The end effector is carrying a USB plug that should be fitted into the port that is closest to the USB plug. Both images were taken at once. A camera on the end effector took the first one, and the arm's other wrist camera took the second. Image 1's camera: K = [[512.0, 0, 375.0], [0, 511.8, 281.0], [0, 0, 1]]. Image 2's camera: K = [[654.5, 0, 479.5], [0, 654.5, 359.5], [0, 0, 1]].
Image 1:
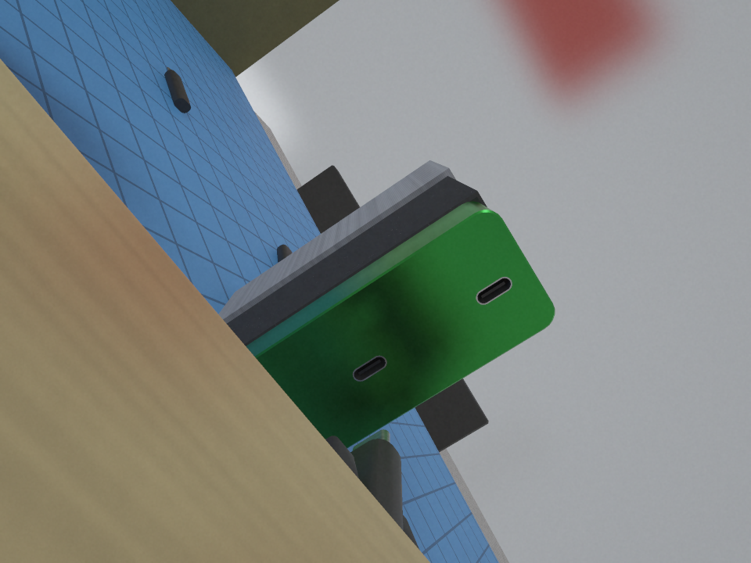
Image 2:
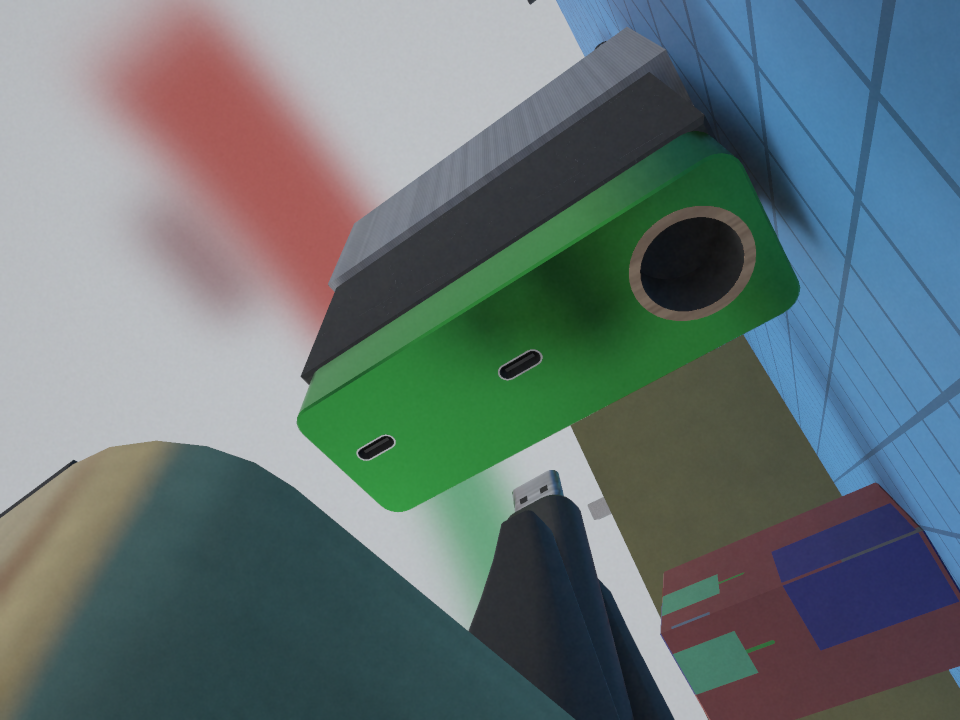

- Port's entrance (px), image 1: (369, 368)
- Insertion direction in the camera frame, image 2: [0.00, -0.54, 0.84]
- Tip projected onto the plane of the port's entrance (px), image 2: (522, 366)
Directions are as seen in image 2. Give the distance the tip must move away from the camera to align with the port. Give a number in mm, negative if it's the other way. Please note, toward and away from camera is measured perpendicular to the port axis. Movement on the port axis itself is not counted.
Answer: -0.5
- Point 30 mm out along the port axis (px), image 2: (530, 468)
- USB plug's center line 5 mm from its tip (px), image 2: (539, 507)
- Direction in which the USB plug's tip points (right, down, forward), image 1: [0.03, -0.23, 0.97]
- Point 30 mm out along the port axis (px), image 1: (373, 435)
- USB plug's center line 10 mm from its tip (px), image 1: (369, 472)
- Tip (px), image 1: (371, 442)
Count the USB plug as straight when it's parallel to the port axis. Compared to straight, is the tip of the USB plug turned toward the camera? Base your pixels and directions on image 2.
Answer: Yes
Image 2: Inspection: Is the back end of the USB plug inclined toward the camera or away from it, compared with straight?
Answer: The back end is inclined 3.6° away from the camera.
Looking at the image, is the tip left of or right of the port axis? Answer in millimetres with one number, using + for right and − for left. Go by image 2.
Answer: 0.5
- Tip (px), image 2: (535, 482)
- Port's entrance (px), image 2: (520, 364)
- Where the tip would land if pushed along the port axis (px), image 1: (367, 366)
